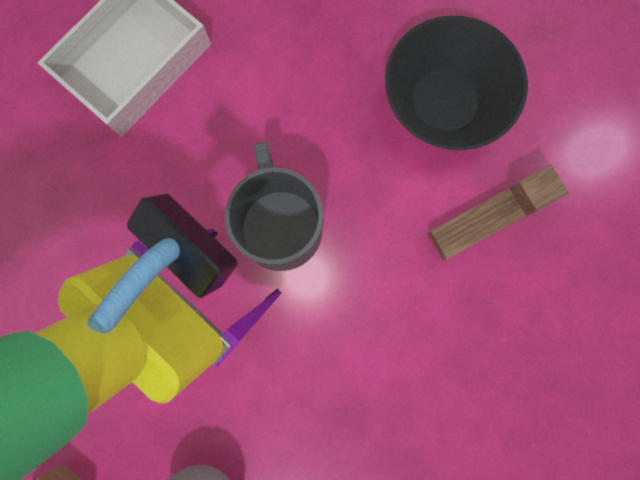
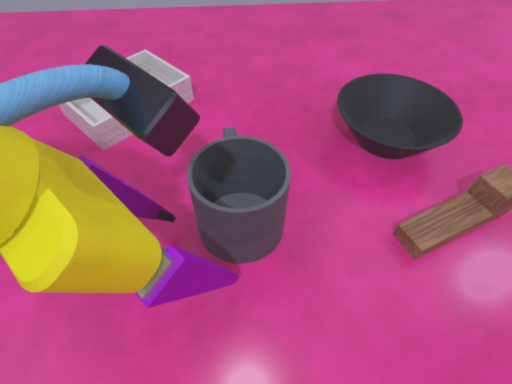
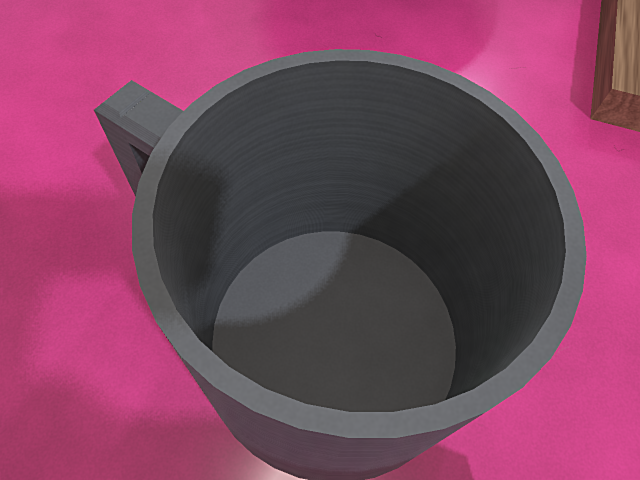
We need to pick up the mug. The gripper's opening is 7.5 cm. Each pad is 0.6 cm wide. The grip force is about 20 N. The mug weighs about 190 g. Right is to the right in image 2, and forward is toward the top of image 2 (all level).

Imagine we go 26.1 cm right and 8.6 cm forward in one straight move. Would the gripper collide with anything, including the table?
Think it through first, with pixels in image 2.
Path of the gripper's tip: [202, 246] to [470, 172]
Height above the table: 1.5 cm to 1.5 cm
After 1.9 cm, a finger hits the mug at [197, 212].
Answer: Yes
